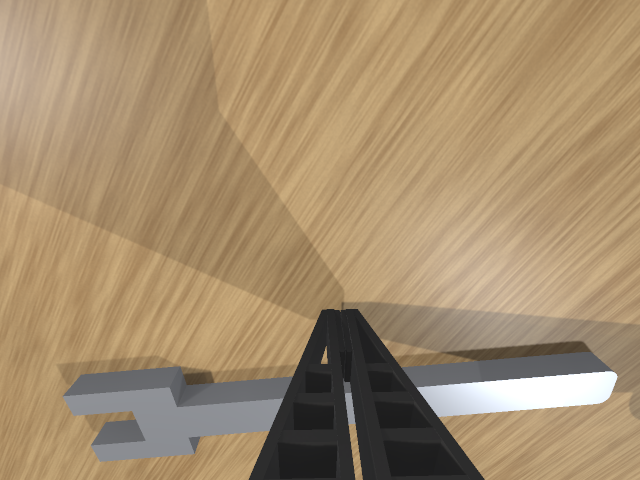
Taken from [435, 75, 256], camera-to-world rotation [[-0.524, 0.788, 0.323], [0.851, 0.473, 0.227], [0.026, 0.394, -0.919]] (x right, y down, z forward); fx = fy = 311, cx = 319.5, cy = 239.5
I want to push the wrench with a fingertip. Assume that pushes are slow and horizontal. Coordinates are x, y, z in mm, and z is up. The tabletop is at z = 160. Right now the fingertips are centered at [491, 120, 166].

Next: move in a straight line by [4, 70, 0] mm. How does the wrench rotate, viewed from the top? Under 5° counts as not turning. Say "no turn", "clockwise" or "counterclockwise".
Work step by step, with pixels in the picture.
The push goes from [339, 323] to [477, 401].
In the picture, it goes mostly right.
The center of mass is at [320, 400].
The push's line passes above the center of mass.
Pushing right, above the center of mass, turns it clockwise.
Answer: clockwise

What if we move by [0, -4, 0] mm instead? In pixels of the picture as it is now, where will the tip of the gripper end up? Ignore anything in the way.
[330, 319]

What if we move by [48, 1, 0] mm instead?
[277, 407]
